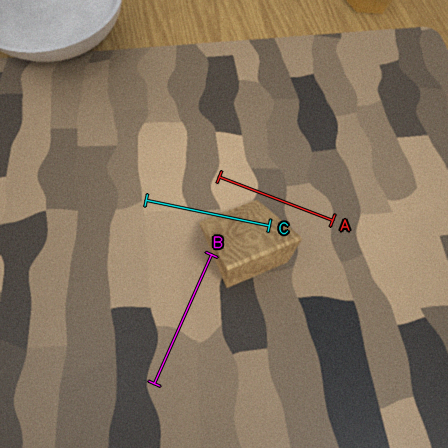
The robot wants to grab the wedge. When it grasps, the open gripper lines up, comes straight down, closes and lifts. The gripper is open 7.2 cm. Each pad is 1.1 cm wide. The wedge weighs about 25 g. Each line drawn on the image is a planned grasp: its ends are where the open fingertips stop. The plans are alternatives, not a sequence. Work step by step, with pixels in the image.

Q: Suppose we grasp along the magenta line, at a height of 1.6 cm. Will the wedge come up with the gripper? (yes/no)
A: Open fingertips: (154, 383) and (211, 254)
Way in: a finger hits the wedge at (219, 249).
Answer: no

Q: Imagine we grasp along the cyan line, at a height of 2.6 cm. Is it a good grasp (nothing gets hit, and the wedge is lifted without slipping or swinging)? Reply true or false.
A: Open fingertips: (146, 200) and (269, 225)
Way in: a finger hits the wedge at (277, 229).
Answer: false
